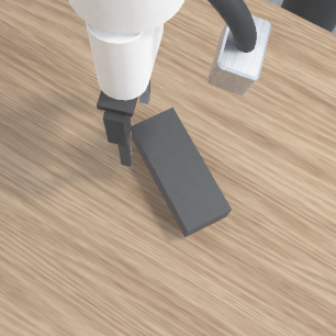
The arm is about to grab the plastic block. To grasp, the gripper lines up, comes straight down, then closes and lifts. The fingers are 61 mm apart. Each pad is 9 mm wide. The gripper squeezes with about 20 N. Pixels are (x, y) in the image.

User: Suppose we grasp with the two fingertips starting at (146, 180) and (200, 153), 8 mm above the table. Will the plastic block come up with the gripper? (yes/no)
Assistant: yes
